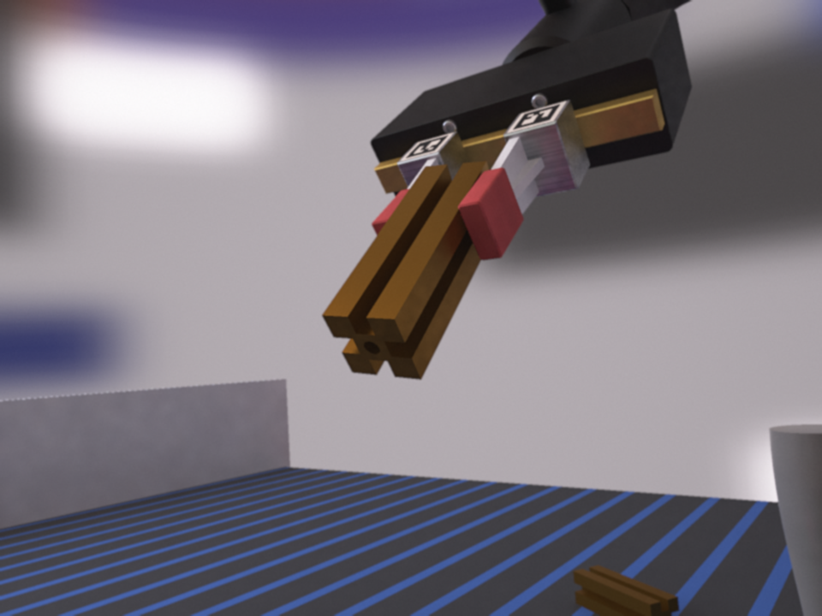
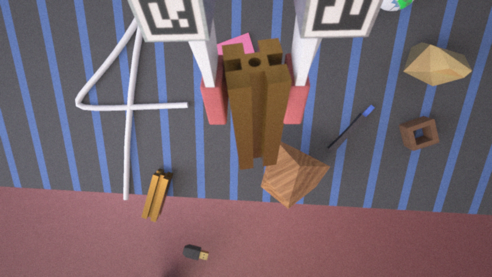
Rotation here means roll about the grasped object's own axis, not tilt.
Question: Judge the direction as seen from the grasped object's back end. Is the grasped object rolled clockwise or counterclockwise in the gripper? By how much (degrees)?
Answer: counterclockwise, 9 deg
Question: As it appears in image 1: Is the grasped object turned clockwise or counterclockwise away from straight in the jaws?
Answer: clockwise
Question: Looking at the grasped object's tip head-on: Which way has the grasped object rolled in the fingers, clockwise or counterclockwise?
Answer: clockwise
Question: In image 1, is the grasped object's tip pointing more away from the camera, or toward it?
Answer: toward
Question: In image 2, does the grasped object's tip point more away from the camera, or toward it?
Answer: away
